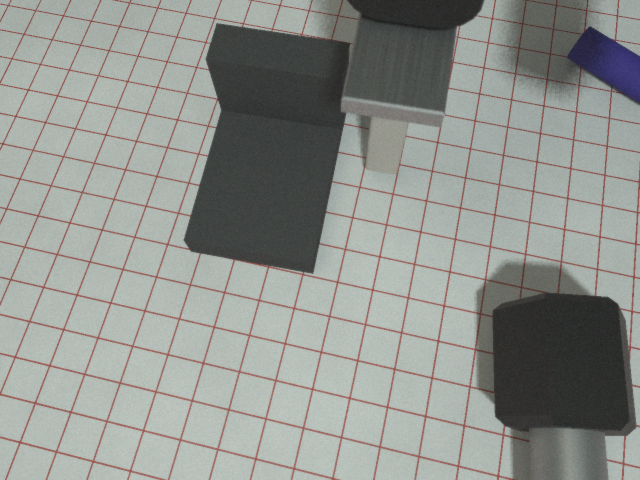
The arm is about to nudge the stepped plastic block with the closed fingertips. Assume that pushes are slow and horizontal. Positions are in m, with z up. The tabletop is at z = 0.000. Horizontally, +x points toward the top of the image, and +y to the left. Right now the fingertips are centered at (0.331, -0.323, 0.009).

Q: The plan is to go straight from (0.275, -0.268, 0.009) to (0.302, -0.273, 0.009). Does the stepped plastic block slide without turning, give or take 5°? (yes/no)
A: yes
